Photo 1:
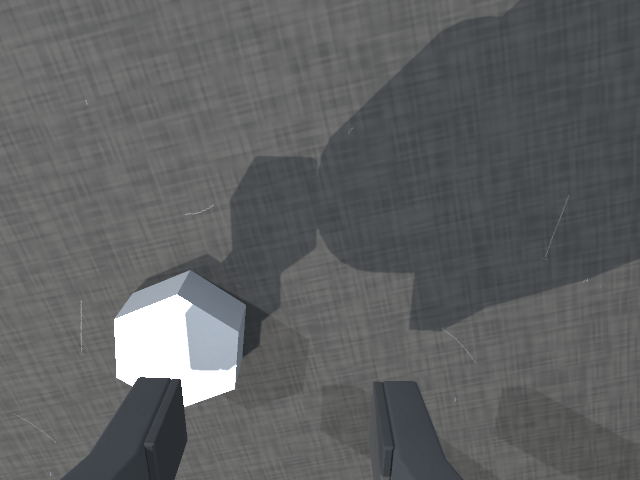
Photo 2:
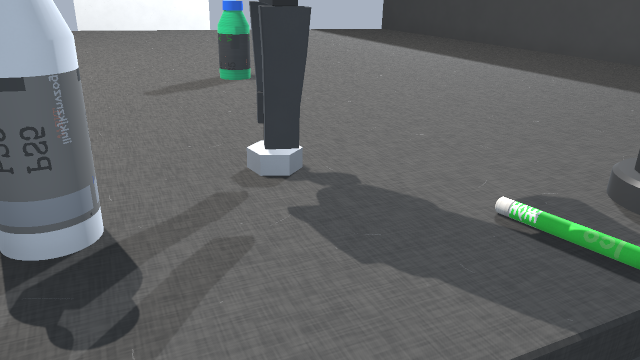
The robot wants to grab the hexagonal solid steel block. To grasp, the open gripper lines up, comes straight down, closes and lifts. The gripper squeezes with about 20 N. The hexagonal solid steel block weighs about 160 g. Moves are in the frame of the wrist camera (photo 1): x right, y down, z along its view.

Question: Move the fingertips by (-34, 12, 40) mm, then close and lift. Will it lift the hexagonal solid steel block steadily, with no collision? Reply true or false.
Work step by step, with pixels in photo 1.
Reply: Open fingertips: (120, 404) and (263, 406)
Their height above the table: 5 mm
Way in: clear.
The fingers overlap it by 11 mm from their tips.
They only catch its edge, so the first finger pushes it aside.
Answer: false

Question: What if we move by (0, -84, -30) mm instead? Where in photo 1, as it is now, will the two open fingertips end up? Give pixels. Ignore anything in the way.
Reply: (146, 63) and (385, 67)

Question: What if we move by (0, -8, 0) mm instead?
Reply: (184, 380) and (370, 382)

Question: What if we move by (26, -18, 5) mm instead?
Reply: (282, 338) and (461, 341)

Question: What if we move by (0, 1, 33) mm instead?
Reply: (210, 378) and (361, 380)
